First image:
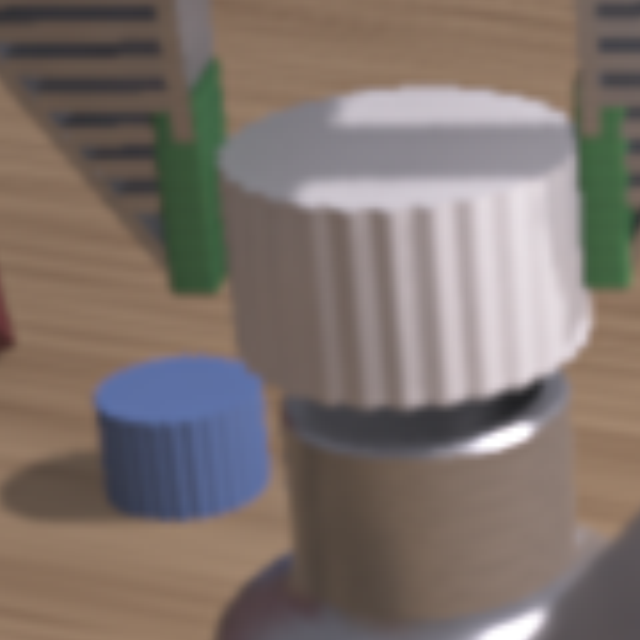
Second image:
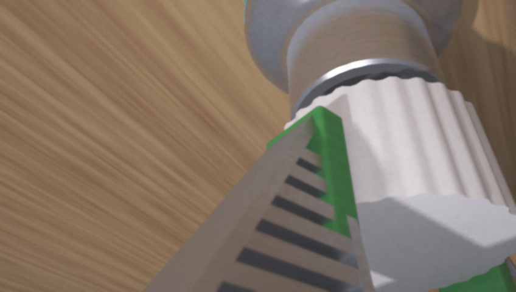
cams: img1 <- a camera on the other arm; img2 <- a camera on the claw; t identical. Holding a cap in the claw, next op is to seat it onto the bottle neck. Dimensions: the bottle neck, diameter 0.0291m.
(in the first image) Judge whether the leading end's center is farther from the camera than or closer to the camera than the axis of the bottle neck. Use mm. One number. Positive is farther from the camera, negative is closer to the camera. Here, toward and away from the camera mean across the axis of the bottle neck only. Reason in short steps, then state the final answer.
The first image: leading end at (415, 332), bottle neck at (425, 389)
The second image: leading end at (374, 149), bottle neck at (369, 121)
Let g be the gap along the axis, d the offset away from the first image's camera, and s the offset to the right in the first image
s ≈ -0.6 mm
In the first image it looks 5.8 mm out along the axis: 0.91 g + 0.42 d = 5.8
In the second image it looks -0.2 mm across the axis (right is positive): -0.76 d - 0.65 s = -0.2
Solving: g = 6.0 mm, d = 0.8 mm
Final answer: 0.8

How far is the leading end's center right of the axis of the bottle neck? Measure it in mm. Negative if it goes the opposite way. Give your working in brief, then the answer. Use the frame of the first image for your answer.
Leading end at (415, 332), bottle neck at (425, 389)
Gap along the axis ≈ 6.0 mm
Pushed straight on, it lands at (419, 386)
Its miss has a component of 5.7 px left
Scale that way ≈ 10.02 px/mm
Offset = 5.7 / 10.02 = 0.6 mm
Final answer: -0.6

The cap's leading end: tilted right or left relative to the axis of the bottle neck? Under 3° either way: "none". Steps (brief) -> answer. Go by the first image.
Leading end at (415, 332)
20 mm back along its center line: (401, 146)
If it were straight, that would be at (401, 146)
The difference has a component of 0.4 px left
At about 10.41 px/mm, that's 0.4 / 10.41 = 0.0 mm
Its tail end leans asin(0.0 / 20) = 0° that way
Final answer: none
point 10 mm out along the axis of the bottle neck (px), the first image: (418, 299)
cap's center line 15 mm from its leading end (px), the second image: (390, 225)
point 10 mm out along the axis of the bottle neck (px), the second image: (378, 164)
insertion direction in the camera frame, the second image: [-0.01, -0.79, 0.62]
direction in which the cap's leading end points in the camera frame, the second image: [-0.01, -0.79, 0.62]
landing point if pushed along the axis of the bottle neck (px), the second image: (369, 124)
